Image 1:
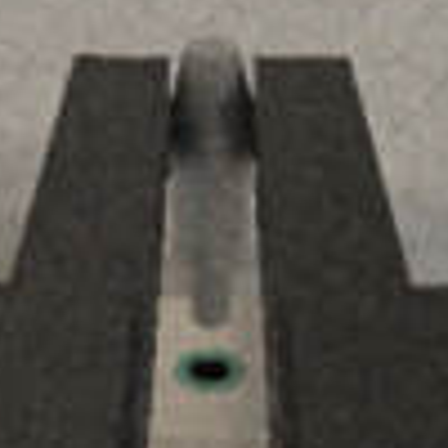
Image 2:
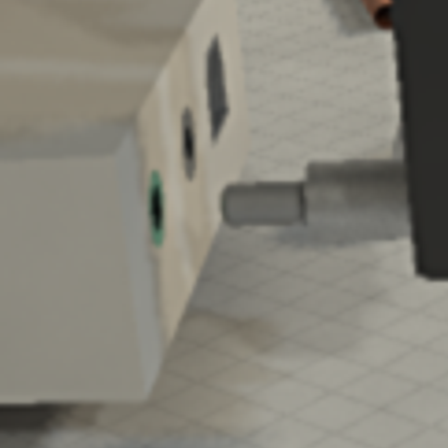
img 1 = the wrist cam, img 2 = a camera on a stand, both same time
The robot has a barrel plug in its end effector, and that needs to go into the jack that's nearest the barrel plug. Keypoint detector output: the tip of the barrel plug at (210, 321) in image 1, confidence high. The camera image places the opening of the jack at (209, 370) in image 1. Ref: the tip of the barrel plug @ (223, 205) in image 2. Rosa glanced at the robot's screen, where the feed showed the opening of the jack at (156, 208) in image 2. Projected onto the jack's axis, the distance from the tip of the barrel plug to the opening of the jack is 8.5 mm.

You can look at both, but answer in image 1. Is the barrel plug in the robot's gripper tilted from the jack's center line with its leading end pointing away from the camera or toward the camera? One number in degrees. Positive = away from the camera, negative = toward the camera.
0
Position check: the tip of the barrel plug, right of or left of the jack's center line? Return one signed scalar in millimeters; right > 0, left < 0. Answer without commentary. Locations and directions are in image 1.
0
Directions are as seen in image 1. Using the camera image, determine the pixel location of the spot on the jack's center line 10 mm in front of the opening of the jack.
(210, 312)
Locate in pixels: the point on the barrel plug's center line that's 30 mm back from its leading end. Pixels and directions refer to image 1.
(211, 120)
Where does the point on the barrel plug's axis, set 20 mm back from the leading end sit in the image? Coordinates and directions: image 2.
(383, 199)
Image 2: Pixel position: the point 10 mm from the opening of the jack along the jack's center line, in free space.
(234, 205)
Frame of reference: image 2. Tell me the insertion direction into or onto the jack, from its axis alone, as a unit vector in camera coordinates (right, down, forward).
[-0.96, 0.05, 0.29]
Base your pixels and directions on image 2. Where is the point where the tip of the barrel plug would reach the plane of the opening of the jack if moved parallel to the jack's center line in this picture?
(156, 208)
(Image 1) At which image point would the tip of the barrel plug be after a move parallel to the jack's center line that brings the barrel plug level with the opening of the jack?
(209, 370)
